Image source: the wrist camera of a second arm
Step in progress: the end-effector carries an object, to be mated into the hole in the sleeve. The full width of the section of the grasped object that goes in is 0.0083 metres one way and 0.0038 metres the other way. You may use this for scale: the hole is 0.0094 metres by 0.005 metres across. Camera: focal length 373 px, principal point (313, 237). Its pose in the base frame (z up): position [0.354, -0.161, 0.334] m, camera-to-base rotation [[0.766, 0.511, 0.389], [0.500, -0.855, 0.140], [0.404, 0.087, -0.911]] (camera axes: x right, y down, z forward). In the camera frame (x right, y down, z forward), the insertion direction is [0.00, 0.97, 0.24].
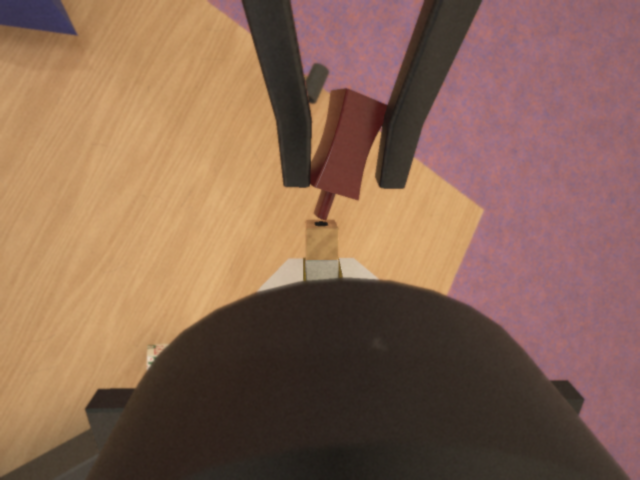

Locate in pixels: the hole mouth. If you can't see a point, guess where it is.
(321, 223)

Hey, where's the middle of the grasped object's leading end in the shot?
(319, 216)

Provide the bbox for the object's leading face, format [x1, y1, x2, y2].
[313, 213, 326, 220]

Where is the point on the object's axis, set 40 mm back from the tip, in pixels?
(358, 104)

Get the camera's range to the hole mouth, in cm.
13.8 cm

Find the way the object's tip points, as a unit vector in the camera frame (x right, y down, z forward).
[-0.32, 0.92, 0.23]

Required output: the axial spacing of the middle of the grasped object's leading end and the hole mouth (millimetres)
3.4 mm

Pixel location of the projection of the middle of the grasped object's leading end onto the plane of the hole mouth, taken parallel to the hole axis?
(319, 225)

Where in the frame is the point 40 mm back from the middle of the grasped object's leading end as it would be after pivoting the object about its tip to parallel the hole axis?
(319, 98)

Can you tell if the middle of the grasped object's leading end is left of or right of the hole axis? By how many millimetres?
Left, 0.5 mm

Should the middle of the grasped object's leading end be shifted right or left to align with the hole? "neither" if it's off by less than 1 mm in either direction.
neither

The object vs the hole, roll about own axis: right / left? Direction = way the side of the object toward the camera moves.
Right

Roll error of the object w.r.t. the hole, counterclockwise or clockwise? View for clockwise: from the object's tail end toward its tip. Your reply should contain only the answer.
Counterclockwise

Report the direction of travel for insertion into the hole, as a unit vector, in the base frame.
[0.59, -0.79, -0.14]

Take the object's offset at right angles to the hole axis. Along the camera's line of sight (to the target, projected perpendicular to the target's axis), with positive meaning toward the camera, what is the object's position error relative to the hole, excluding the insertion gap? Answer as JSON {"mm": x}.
{"mm": 3.6}

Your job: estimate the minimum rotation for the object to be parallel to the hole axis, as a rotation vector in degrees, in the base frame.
[-5, -7, 17]

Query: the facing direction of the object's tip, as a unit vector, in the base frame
[0.32, -0.91, -0.26]

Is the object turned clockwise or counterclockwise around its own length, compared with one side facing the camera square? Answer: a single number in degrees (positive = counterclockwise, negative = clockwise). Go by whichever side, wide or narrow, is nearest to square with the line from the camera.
21

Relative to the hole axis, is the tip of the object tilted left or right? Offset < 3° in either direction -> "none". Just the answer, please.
Left

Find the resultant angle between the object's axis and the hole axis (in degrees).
19°

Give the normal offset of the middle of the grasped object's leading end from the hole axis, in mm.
3.7 mm
